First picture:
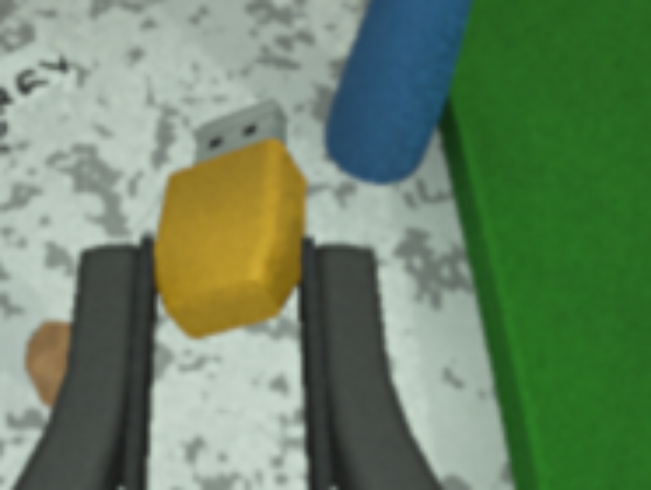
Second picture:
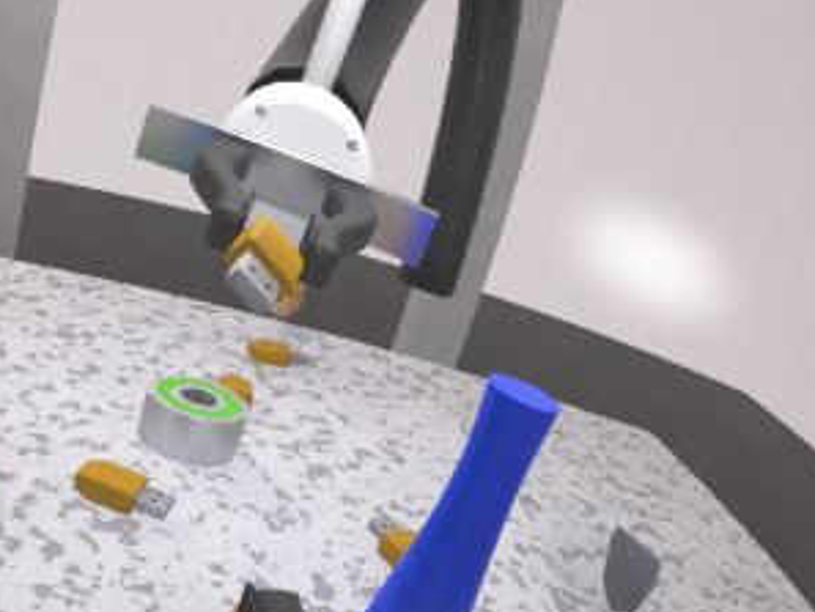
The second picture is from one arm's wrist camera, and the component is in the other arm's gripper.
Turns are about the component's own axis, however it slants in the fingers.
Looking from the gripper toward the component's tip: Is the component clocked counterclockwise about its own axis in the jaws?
Yes
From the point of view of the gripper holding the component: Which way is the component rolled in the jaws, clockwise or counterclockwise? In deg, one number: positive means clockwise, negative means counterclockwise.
-29
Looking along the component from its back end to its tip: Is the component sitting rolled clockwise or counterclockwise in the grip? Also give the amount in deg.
Counterclockwise, 29°
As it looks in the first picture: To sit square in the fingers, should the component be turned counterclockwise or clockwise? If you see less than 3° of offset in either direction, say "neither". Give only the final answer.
Clockwise
